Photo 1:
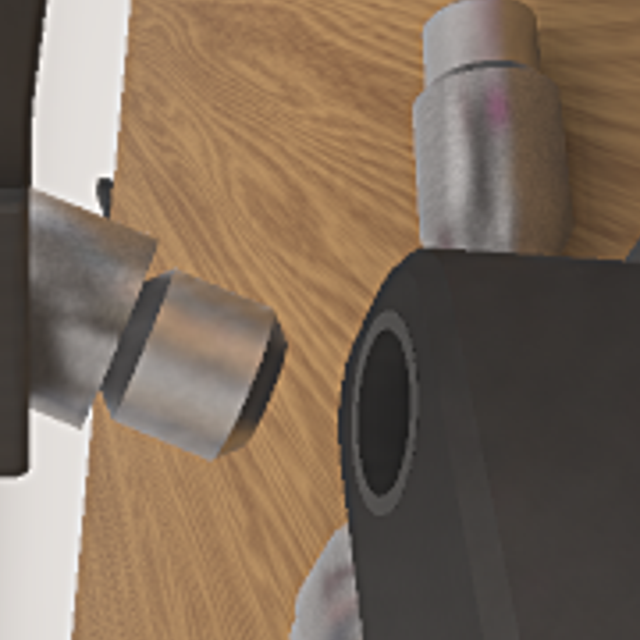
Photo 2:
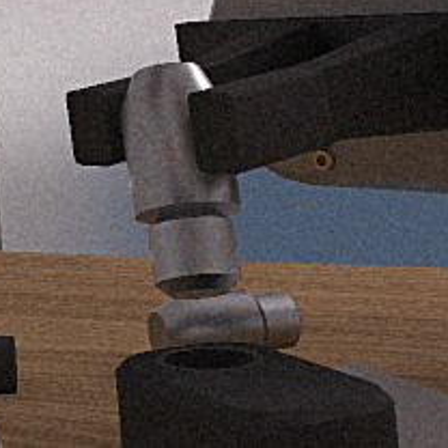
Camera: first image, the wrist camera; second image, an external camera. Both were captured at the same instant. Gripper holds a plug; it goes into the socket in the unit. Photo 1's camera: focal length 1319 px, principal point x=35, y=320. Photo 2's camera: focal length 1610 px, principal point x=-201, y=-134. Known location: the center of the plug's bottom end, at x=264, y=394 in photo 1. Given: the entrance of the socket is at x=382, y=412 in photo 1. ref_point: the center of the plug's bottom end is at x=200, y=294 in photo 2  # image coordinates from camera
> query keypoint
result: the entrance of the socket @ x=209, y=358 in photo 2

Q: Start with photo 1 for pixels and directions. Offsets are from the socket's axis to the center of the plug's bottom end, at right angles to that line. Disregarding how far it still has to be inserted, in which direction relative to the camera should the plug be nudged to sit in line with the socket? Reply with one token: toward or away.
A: toward

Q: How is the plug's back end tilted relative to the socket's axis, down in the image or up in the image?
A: Up

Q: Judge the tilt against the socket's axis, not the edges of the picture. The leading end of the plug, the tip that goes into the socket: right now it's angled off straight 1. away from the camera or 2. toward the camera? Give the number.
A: 2

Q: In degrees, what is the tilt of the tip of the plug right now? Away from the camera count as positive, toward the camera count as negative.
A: -5.0°
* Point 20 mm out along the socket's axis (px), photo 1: x=162, y=399
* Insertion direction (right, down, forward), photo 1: [1.00, 0.06, 0.05]
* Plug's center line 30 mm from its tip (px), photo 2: x=174, y=124
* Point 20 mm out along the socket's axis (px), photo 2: x=198, y=240
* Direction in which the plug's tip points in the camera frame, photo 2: [0.05, 0.91, -0.41]
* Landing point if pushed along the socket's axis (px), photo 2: x=205, y=357
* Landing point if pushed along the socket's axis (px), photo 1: x=381, y=401
